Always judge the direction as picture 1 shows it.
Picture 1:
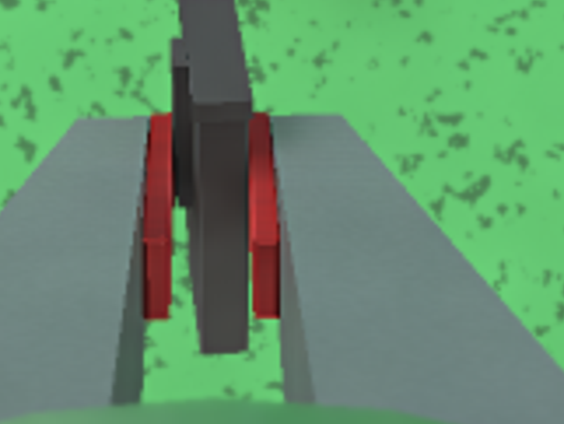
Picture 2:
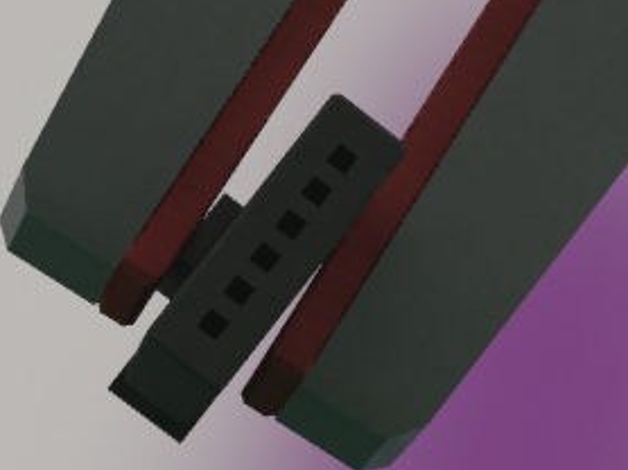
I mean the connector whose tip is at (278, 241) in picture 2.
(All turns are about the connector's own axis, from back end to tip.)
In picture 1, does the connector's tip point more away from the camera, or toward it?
Away

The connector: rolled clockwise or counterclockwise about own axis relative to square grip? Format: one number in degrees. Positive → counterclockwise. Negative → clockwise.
5
